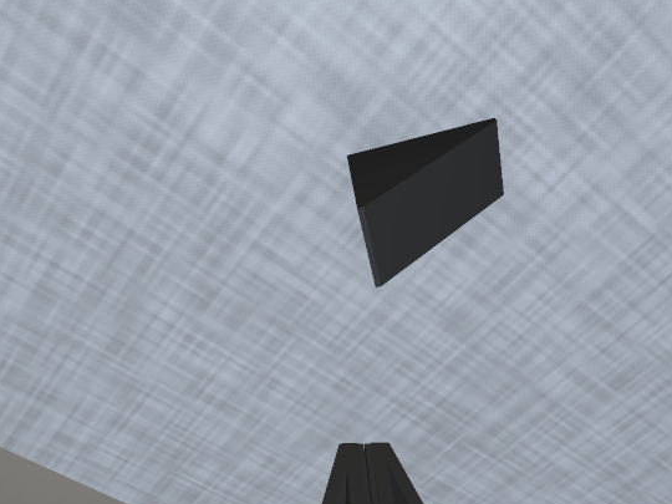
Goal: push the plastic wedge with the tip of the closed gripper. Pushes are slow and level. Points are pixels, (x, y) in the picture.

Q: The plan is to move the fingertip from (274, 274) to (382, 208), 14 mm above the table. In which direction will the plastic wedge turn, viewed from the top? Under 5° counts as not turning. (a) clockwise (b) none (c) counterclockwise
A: b
